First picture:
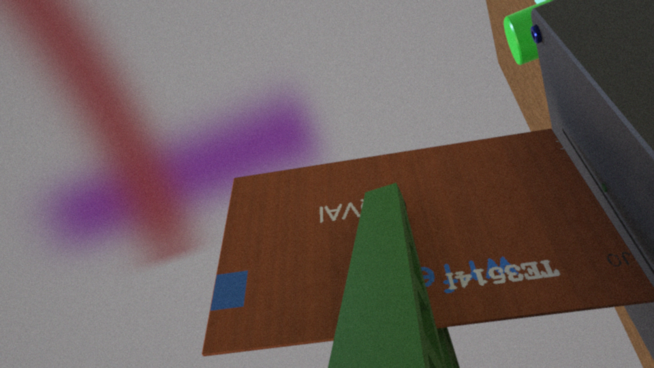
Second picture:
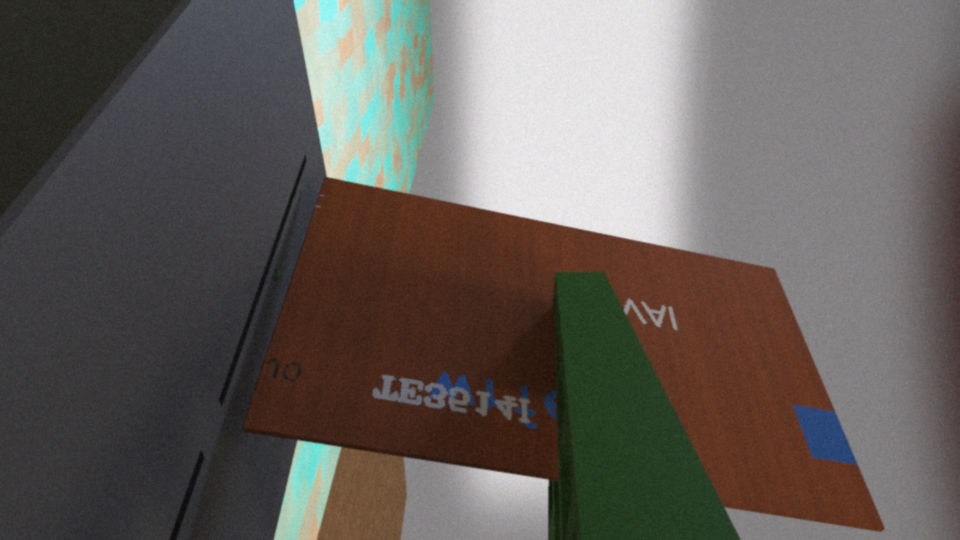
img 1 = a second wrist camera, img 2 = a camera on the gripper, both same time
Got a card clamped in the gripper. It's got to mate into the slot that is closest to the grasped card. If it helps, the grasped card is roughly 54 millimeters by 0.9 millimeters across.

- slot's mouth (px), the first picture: (606, 198)
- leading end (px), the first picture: (596, 199)
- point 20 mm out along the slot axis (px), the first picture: (516, 224)
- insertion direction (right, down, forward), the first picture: [0.91, -0.32, -0.27]
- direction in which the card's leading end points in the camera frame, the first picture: [0.98, -0.15, -0.10]
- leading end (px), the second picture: (290, 280)
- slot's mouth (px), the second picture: (271, 256)
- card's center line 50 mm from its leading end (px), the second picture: (611, 339)
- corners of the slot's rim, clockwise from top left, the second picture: (304, 156), (305, 163), (223, 401), (220, 393)
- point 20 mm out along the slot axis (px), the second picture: (406, 255)
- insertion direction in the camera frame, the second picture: [-1.00, 0.01, 0.02]
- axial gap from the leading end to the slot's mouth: 2.7 mm
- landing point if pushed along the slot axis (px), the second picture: (272, 280)
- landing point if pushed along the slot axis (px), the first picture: (609, 195)

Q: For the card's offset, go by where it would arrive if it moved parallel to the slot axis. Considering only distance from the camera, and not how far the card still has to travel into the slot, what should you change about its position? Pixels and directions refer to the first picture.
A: Move it farther from the camera

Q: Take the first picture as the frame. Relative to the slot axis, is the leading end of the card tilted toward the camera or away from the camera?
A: away

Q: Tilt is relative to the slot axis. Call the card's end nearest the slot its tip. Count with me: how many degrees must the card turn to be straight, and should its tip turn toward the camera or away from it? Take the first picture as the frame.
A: 12 degrees, toward the camera.

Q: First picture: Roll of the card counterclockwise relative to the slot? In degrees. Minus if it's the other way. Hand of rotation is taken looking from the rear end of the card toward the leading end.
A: 0

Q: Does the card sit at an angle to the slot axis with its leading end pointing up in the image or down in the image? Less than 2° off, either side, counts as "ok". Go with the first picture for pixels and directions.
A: down
